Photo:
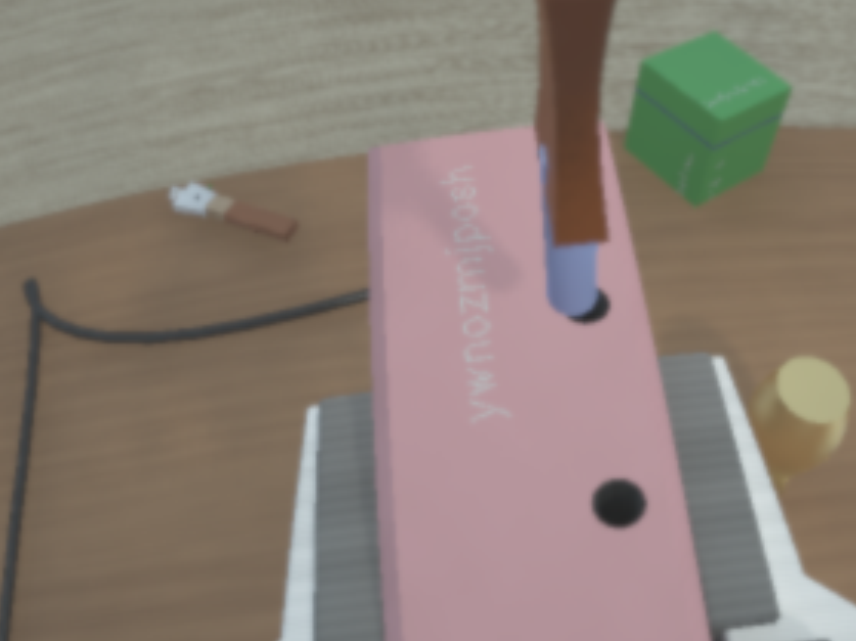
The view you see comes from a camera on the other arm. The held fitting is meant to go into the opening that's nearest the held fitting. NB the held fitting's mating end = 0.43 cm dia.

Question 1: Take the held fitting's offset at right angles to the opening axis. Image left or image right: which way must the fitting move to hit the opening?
Image right

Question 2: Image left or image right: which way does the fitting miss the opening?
Image left

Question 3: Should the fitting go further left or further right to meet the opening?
right

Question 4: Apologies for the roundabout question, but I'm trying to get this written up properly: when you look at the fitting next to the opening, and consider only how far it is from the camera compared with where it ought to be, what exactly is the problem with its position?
It's too close to the camera

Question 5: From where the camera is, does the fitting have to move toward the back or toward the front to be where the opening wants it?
back

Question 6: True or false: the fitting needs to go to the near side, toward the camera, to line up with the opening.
False
